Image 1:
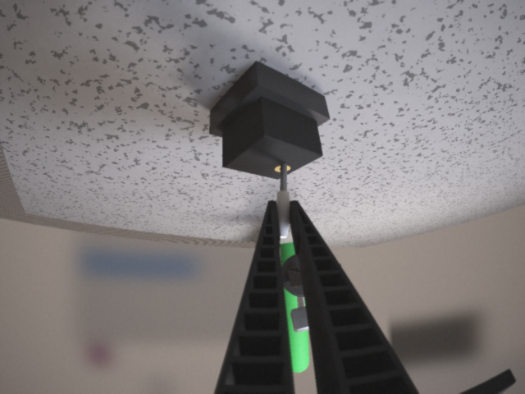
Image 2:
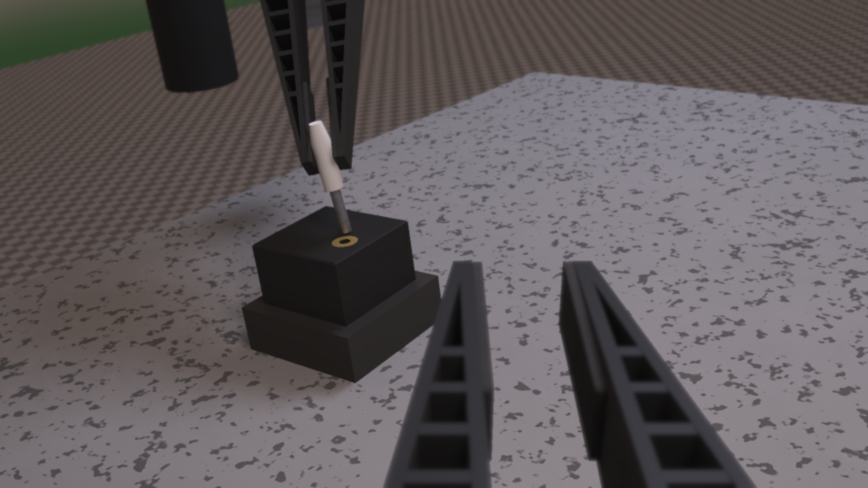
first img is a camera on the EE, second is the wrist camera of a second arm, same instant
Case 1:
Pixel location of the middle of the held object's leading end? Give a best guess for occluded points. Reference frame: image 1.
(283, 163)

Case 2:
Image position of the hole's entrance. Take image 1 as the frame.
(282, 168)

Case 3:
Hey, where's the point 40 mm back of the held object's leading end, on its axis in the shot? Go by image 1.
(282, 231)

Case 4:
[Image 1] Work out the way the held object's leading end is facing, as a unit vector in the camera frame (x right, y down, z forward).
[0.05, -0.94, 0.33]

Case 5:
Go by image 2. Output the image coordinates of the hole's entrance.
(344, 241)

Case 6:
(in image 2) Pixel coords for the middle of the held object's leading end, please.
(346, 232)

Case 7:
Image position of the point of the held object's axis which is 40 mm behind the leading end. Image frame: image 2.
(317, 130)

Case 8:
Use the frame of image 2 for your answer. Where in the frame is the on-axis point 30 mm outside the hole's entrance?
(331, 163)

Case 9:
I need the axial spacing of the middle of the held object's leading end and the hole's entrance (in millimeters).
0.3 mm

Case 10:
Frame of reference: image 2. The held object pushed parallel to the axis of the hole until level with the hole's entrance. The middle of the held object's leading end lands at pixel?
(347, 233)

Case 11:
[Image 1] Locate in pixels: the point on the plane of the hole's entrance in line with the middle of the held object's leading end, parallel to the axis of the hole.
(283, 163)

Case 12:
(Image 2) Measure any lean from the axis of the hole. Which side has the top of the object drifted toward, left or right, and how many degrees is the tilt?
Left, 6°

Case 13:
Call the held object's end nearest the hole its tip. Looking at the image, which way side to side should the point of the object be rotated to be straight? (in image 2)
Left

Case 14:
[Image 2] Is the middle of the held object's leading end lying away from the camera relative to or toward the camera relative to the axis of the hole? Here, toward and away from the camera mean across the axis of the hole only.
Away

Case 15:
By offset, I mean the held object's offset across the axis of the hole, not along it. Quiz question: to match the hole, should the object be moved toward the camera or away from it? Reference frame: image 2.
Toward it

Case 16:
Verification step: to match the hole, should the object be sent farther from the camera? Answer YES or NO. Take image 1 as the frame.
YES

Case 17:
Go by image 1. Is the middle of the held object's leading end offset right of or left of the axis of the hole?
Right

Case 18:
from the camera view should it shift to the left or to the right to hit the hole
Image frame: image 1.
to the left
